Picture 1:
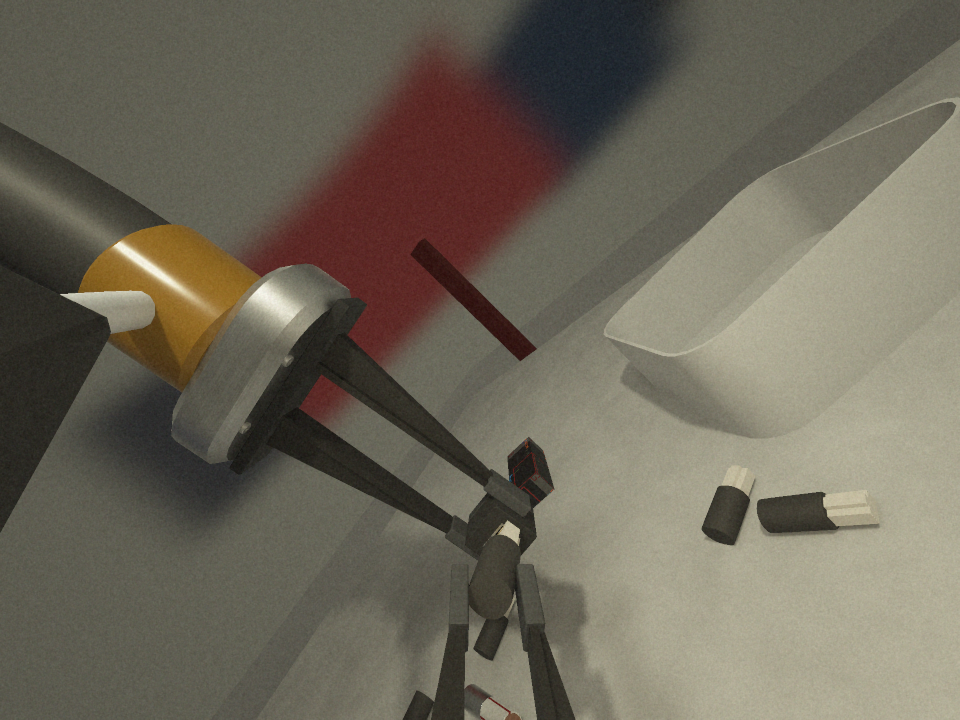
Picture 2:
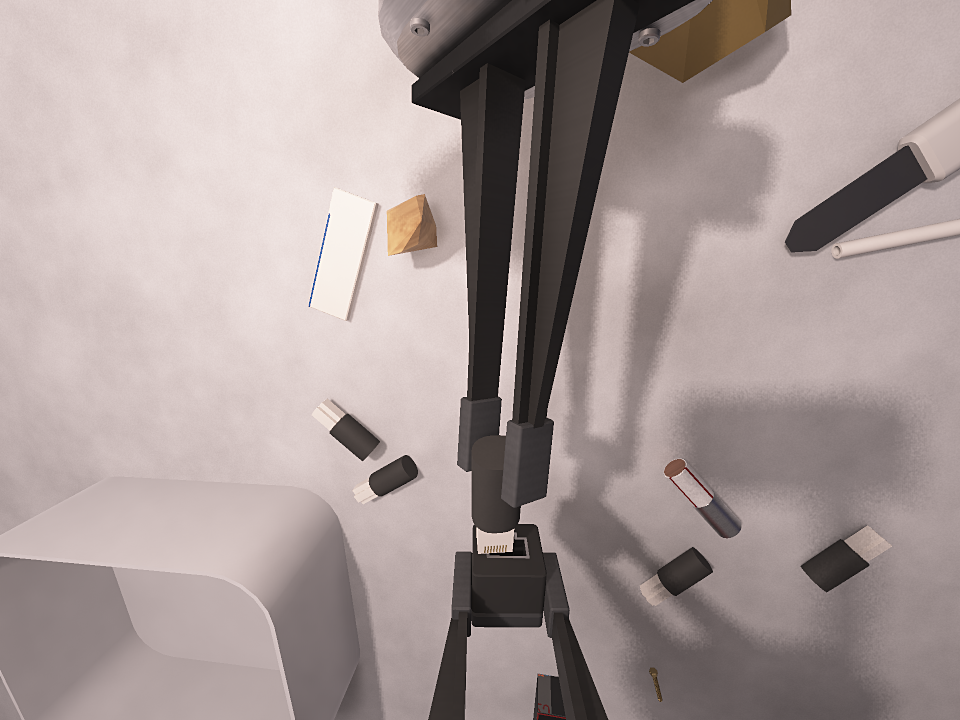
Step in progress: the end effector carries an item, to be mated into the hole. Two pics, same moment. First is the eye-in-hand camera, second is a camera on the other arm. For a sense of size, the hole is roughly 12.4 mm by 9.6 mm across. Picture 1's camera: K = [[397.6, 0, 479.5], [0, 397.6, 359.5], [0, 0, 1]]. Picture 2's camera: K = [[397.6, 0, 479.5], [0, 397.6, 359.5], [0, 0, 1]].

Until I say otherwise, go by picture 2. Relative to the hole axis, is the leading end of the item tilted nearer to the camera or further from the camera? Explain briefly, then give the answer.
If it were straight, the item would be seen about 46° from end-on
It's seen about 35° from end-on
Its rear end leans 46 - 35 = 11° nearer to the camera, so its leading end points further from the camera
=> Further
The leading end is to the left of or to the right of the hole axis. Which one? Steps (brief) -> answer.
Leading end at (494,544), hole at (507,547)
Gap along the axis ≈ 1.3 mm
Pushed straight in, it lands at (494,547)
Its miss has a component of 13.1 px to the left
Scale that way ≈ 2.93 px/mm
Offset = 13.1 / 2.93 = 4.5 mm
=> Left
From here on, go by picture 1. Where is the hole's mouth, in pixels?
(500,540)
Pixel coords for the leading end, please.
(506,534)
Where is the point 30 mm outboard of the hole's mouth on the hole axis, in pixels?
(499,591)
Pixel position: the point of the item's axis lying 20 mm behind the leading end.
(499,560)
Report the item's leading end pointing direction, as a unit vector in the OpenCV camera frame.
[0.20, -0.06, 0.98]
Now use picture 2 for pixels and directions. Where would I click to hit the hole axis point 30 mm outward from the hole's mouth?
(510,472)
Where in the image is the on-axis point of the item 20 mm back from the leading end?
(495,504)
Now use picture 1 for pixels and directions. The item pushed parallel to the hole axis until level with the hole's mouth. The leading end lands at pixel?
(506,533)
